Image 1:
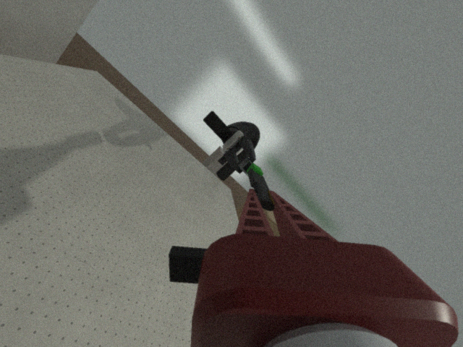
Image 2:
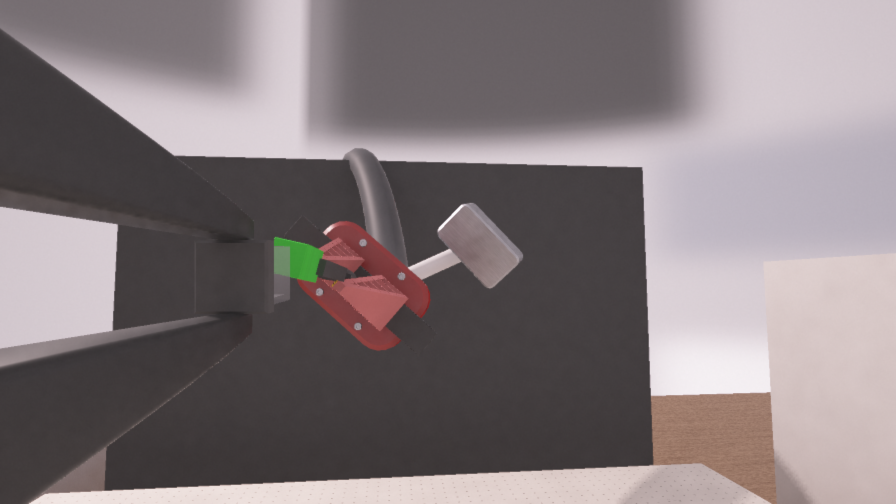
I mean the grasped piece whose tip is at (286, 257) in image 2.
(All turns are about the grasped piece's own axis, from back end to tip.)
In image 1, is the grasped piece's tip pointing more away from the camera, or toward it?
Away
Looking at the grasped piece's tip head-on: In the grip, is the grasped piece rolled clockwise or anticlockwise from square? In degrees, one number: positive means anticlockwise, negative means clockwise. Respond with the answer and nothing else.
28
